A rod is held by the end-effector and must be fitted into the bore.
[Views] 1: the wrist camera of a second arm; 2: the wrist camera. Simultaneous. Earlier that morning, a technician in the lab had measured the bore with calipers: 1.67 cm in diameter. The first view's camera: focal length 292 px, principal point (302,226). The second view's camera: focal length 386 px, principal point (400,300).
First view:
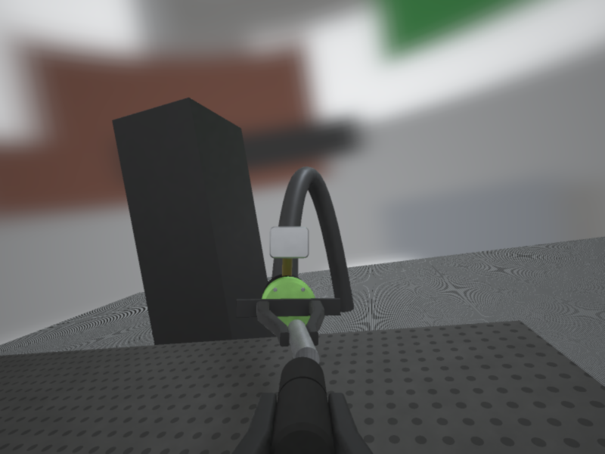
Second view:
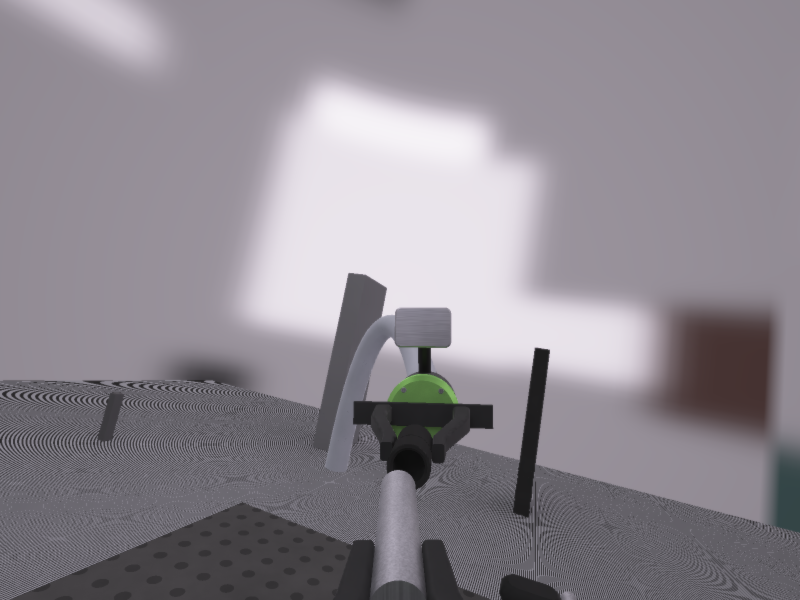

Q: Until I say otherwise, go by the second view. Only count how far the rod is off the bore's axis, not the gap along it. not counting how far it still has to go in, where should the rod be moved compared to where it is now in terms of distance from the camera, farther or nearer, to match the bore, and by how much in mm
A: nearer, 2.4 mm
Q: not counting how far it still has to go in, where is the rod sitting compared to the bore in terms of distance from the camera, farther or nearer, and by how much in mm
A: farther, 2.4 mm
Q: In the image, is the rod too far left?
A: Yes
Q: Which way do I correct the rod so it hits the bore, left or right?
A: right
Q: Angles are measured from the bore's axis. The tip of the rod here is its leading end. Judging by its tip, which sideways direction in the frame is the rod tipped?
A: Left
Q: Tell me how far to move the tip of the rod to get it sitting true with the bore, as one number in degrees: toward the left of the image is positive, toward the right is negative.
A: -7°
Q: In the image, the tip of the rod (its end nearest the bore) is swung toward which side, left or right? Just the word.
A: left
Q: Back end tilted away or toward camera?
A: away
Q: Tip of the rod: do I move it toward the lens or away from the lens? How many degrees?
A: Away from the lens, 3°
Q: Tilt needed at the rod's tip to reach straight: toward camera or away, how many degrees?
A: Away, 3°
